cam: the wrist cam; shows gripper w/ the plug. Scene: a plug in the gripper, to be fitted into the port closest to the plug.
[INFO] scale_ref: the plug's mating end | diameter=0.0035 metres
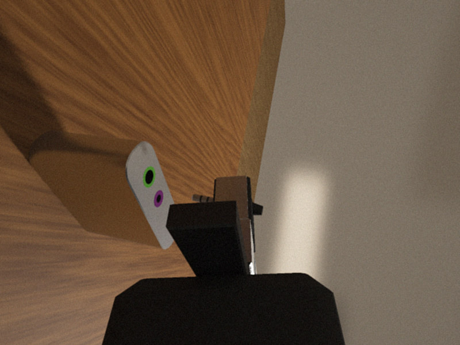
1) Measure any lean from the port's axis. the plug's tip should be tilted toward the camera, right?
no
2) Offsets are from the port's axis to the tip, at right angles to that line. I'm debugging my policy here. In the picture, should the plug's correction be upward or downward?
Downward
